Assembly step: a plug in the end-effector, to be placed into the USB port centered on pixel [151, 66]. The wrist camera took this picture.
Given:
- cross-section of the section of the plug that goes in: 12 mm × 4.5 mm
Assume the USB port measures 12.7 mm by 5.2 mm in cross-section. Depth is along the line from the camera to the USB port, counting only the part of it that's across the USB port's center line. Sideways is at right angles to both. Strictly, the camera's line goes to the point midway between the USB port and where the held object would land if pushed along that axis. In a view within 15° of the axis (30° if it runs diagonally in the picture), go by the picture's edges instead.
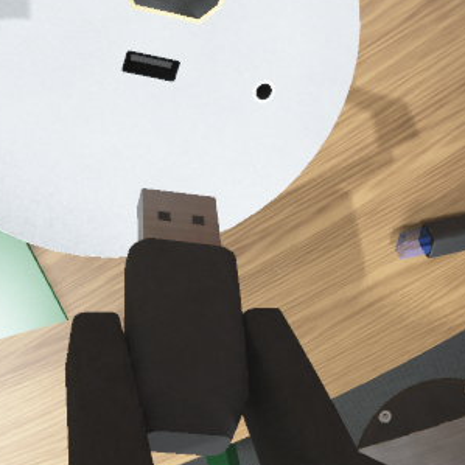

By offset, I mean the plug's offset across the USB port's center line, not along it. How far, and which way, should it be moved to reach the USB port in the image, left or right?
7.9 mm right
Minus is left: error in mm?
-7.9 mm
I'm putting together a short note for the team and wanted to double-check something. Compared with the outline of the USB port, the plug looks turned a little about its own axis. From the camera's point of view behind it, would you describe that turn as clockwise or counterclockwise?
Counterclockwise
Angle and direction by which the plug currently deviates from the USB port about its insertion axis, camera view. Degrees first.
9° counterclockwise
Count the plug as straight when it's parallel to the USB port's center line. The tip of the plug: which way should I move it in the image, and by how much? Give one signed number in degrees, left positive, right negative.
15°
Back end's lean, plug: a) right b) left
b
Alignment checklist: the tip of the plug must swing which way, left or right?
left
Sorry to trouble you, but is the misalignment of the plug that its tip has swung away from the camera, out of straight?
No
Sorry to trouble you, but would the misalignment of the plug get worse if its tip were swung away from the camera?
No
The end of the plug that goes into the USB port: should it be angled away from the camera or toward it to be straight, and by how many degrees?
Away from the camera, 5°
